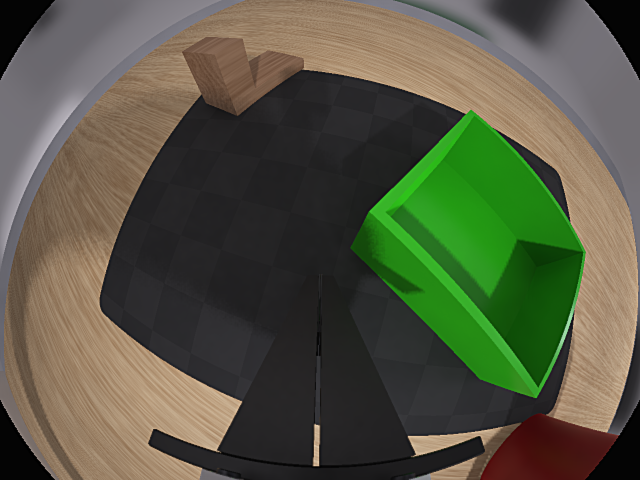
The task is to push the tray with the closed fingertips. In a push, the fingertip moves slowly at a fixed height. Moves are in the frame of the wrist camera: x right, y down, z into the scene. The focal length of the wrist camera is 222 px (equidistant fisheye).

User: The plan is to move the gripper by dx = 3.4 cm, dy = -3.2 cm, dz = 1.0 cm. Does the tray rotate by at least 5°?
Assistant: Yes.

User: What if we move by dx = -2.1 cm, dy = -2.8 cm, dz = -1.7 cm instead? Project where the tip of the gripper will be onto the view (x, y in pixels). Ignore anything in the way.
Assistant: (267, 224)
